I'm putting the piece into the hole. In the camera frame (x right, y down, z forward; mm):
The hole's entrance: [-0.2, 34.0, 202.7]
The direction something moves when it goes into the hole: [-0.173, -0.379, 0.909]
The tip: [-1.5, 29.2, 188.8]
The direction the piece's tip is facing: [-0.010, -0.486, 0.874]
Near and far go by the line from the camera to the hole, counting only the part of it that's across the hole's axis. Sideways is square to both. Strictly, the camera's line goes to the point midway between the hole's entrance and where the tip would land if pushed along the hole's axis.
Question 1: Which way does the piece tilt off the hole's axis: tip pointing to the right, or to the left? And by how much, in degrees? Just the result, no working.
11 degrees right
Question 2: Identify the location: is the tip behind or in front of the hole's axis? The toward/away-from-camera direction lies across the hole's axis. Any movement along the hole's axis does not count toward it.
In front
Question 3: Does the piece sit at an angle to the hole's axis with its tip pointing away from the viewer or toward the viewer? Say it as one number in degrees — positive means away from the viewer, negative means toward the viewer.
-4
